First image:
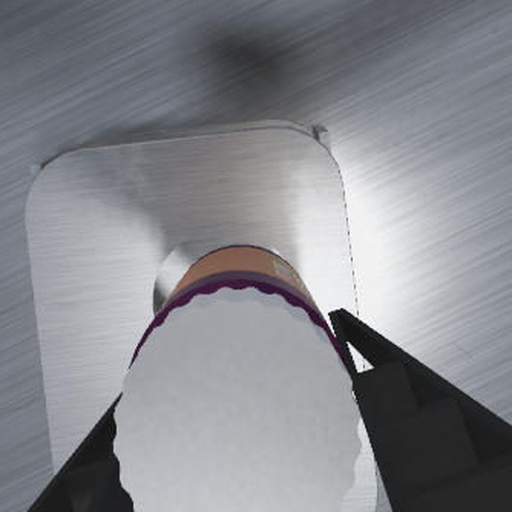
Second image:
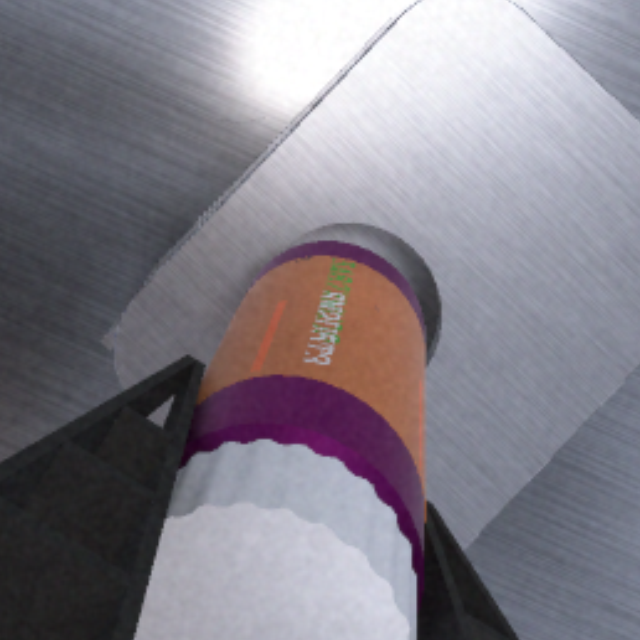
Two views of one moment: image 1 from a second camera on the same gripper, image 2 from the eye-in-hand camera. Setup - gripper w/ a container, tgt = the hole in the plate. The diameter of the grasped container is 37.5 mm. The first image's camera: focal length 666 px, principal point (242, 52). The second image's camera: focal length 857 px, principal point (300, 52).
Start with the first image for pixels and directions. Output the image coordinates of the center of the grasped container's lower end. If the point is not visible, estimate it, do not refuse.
(241, 317)
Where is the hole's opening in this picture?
(225, 300)
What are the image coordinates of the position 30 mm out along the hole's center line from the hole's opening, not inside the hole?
(221, 347)
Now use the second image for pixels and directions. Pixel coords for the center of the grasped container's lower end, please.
(332, 325)
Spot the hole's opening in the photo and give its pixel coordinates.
(348, 315)
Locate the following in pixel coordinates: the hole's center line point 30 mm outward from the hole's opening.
(357, 365)
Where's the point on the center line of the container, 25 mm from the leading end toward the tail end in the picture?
(317, 388)
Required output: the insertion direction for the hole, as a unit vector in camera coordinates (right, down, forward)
[0.00, 0.00, 1.00]
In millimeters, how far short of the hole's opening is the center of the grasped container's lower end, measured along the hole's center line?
15 mm
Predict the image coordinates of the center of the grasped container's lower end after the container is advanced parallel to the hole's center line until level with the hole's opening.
(330, 303)
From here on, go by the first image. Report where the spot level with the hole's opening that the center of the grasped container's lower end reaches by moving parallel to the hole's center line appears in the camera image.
(241, 296)
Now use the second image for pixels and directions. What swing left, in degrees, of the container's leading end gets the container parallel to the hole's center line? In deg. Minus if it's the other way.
9
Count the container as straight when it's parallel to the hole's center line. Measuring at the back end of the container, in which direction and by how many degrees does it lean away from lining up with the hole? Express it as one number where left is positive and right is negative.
+9°
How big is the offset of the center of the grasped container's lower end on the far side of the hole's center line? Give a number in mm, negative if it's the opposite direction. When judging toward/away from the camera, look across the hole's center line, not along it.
-3
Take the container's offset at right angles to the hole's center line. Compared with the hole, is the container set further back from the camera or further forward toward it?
Further forward
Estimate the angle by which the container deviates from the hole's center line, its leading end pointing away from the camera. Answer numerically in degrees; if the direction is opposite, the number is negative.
-6
